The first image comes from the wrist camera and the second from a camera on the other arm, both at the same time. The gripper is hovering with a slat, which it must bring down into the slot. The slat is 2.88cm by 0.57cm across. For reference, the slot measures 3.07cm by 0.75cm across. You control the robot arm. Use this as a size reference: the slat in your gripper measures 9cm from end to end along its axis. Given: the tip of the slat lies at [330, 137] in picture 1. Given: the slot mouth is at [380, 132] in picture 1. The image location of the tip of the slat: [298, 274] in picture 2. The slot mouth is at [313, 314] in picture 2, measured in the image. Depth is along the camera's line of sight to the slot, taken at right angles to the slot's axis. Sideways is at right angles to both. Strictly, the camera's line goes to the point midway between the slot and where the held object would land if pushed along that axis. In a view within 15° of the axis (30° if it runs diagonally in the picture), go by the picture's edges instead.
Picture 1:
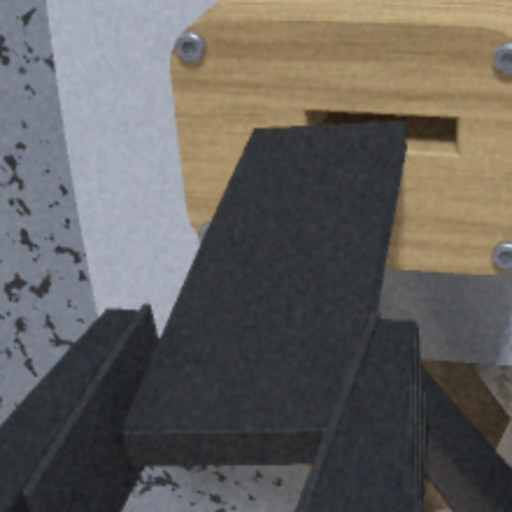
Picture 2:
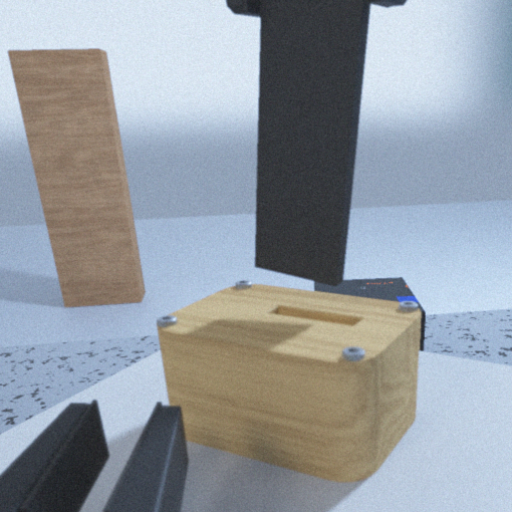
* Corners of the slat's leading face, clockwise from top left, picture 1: [254, 127], [404, 120], [407, 148], [257, 154]
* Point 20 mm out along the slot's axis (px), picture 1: [355, 176]
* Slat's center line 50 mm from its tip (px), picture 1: [285, 277]
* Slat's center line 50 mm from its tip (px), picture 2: [308, 101]
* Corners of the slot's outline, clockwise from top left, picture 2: [265, 312], [277, 305], [362, 317], [352, 325]
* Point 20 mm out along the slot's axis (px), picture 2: [311, 252]
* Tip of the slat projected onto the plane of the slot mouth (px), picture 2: [299, 308]
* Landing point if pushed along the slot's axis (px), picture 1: [345, 114]
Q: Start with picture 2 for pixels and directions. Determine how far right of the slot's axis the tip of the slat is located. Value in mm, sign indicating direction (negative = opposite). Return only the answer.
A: -4
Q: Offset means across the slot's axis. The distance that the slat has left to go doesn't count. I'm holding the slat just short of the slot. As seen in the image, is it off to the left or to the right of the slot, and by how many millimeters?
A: To the left, 4 mm
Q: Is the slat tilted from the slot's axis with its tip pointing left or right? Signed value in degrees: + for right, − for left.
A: -5.8
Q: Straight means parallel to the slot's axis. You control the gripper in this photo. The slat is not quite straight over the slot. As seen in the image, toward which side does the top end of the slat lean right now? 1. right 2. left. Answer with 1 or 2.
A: 1
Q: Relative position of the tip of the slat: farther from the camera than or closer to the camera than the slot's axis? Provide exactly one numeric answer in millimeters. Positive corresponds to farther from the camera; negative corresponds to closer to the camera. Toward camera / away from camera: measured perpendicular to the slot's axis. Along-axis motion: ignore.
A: 6
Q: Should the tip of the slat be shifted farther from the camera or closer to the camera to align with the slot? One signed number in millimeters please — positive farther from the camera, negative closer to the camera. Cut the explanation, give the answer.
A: -6
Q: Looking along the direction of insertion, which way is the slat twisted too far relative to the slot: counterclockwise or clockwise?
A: counterclockwise
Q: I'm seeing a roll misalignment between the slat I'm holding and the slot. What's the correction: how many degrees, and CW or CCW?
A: 2.6° CW
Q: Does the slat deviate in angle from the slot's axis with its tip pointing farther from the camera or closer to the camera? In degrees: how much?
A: Farther, 4.2°
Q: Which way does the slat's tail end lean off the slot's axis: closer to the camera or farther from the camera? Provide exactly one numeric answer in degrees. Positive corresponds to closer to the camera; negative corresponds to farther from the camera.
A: 4.2
